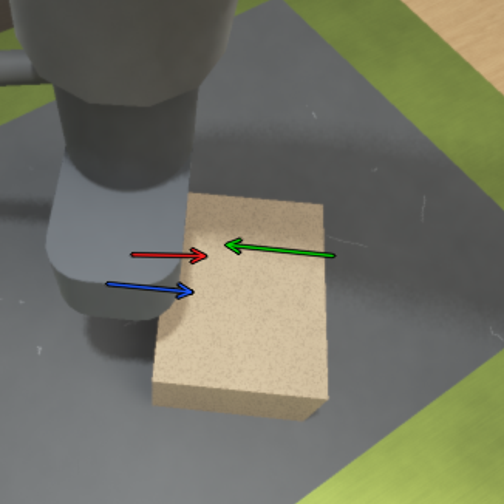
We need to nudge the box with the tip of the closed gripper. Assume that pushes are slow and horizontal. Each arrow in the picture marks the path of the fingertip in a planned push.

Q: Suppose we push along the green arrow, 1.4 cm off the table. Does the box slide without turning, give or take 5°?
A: No
